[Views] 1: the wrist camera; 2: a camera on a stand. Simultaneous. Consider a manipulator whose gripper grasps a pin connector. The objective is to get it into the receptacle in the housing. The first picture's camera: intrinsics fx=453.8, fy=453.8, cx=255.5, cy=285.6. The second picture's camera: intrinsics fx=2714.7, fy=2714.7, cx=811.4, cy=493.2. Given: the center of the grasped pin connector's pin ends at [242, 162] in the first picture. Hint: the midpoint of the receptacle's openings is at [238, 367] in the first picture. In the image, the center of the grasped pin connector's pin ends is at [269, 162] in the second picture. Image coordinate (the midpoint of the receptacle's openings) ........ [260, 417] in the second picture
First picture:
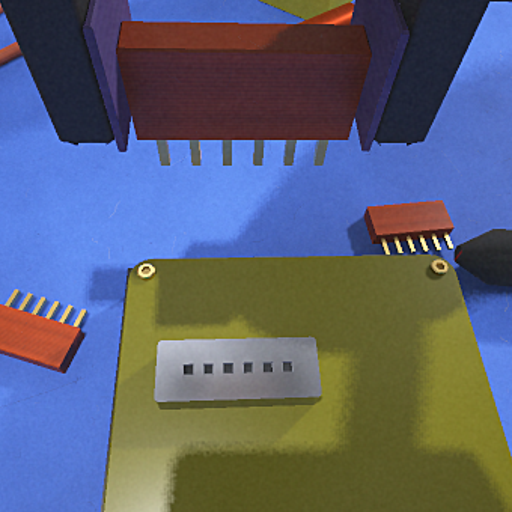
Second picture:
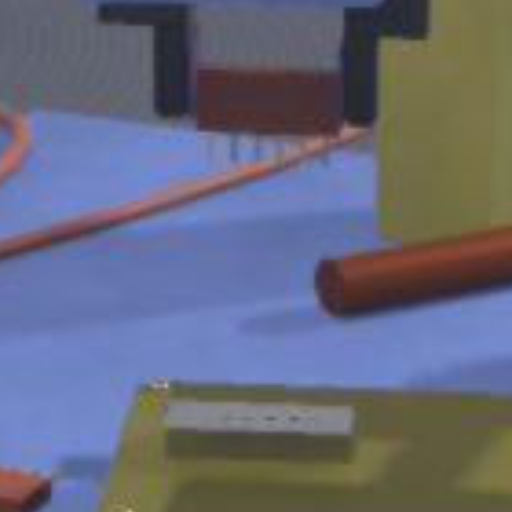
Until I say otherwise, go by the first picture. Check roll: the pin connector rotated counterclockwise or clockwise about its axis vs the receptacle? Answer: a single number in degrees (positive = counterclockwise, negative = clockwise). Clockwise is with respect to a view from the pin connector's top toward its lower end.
0.0

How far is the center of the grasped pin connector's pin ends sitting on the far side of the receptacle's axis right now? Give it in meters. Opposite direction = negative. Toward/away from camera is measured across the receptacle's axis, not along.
0.0165
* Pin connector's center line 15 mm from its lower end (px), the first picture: [244, 83]
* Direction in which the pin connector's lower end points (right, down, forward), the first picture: [-0.04, 0.49, 0.87]
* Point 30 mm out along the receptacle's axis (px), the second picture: [260, 293]
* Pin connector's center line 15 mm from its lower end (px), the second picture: [269, 98]
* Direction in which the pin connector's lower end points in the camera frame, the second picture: [-0.08, 0.91, 0.40]
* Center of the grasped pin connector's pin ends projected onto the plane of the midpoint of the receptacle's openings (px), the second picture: [268, 390]
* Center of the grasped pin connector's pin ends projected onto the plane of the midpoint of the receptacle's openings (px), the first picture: [239, 310]

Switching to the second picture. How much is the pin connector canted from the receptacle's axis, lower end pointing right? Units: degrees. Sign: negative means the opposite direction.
0.0
